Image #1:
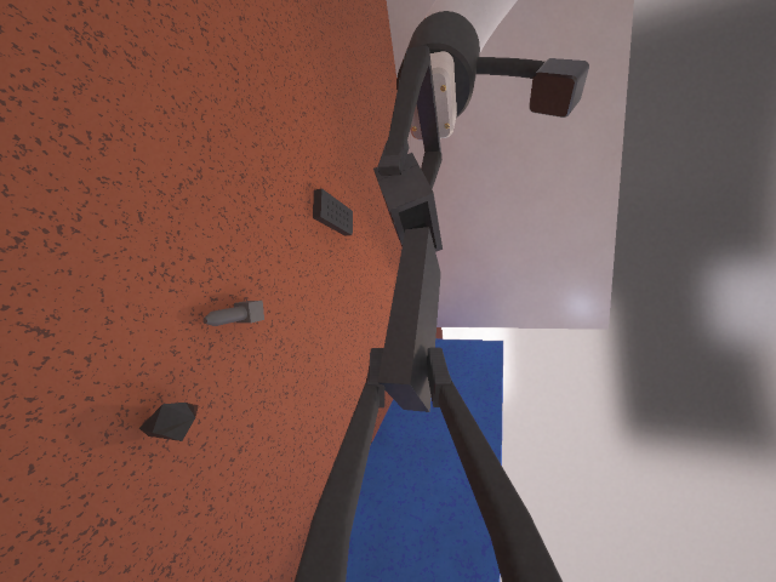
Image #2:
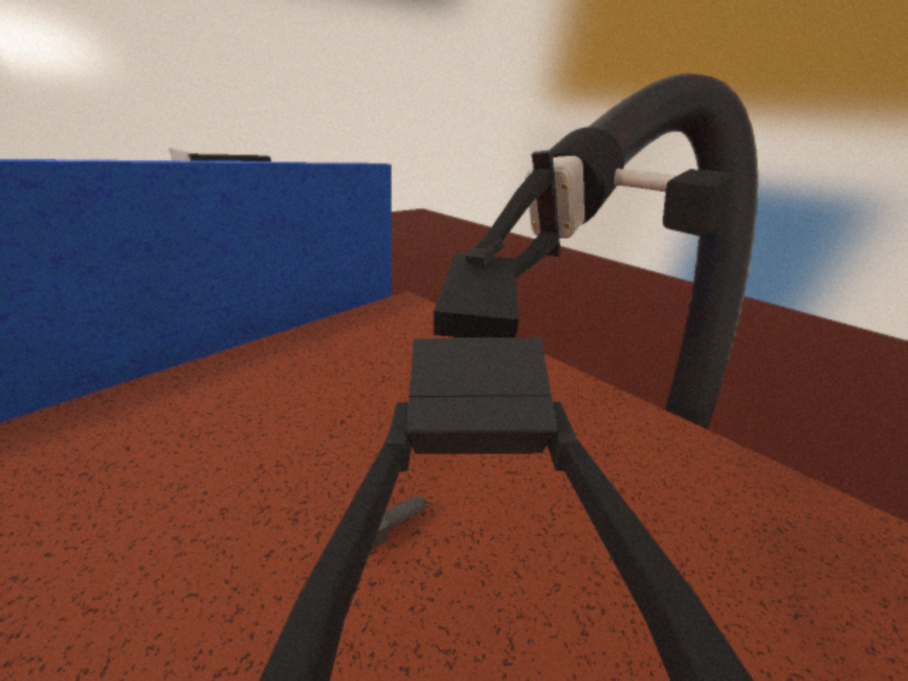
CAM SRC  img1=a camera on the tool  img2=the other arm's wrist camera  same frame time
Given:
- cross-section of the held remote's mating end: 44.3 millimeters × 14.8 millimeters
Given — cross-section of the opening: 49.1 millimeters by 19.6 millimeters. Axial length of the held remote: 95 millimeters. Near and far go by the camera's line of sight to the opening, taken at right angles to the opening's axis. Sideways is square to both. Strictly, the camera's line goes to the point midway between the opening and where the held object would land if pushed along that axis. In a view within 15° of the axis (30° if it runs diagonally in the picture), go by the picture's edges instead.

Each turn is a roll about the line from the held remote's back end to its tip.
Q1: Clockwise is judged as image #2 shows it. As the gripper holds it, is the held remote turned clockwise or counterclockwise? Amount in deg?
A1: clockwise, 17 degrees
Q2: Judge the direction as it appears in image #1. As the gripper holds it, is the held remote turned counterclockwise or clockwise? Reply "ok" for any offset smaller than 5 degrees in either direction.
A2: counterclockwise
